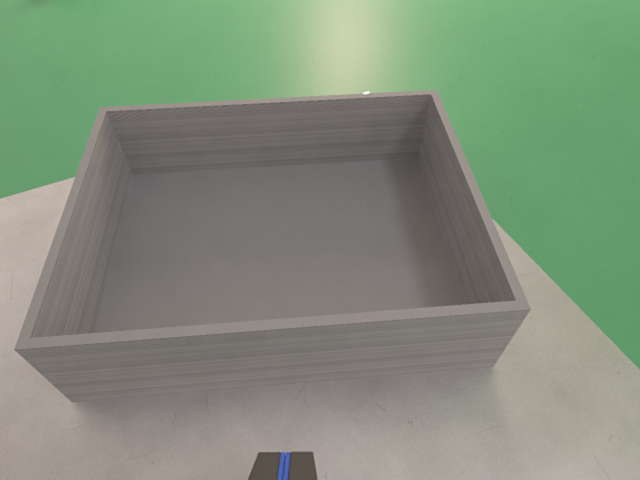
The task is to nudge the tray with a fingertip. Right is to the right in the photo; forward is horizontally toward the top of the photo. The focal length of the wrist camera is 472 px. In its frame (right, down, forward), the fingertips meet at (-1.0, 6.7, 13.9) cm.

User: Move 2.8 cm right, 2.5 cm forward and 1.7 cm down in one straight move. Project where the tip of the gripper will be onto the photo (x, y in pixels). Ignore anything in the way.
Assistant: (370, 403)

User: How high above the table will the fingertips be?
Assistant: 2.6 cm

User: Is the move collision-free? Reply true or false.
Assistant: true
